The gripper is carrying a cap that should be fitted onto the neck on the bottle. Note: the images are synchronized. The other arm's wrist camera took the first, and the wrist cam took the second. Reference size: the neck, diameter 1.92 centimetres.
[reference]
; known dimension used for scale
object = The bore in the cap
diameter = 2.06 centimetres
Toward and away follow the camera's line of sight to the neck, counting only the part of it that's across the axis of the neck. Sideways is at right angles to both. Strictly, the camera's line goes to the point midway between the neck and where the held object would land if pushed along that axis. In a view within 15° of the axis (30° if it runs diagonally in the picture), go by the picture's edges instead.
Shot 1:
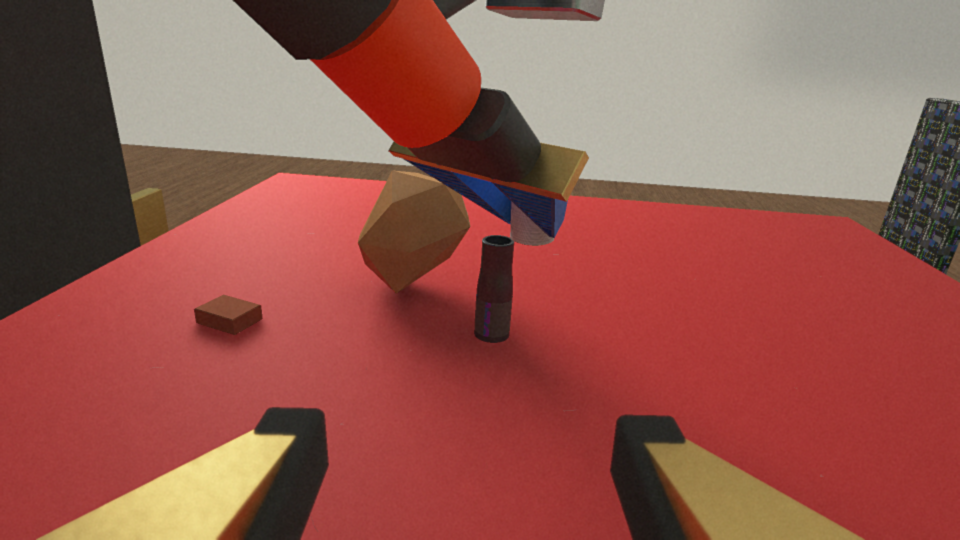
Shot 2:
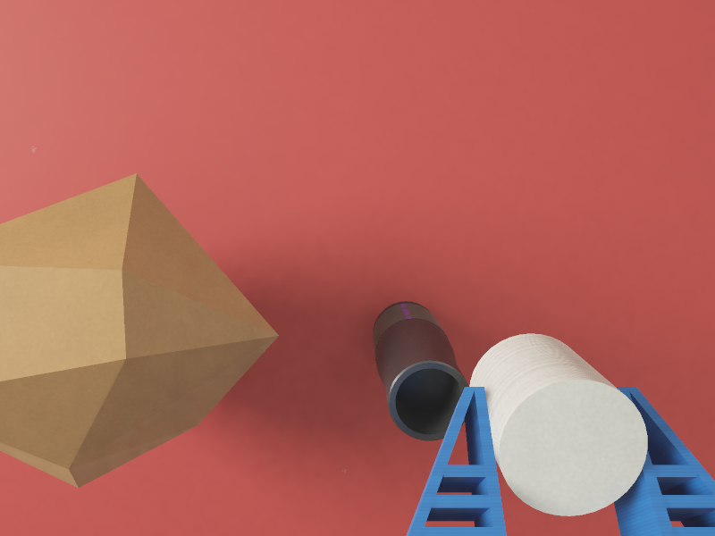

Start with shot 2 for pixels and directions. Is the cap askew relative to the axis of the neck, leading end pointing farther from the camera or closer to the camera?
Closer
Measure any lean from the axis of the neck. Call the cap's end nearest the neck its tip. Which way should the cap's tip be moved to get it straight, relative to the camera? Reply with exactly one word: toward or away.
away
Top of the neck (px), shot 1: (498, 240)
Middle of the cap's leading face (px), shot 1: (532, 237)
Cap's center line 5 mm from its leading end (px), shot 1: (532, 229)
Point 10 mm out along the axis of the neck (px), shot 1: (499, 224)
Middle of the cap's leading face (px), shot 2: (527, 389)
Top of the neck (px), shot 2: (429, 401)
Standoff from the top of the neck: 6.2 mm
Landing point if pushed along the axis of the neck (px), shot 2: (519, 379)
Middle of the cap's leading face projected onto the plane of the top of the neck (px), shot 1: (531, 247)
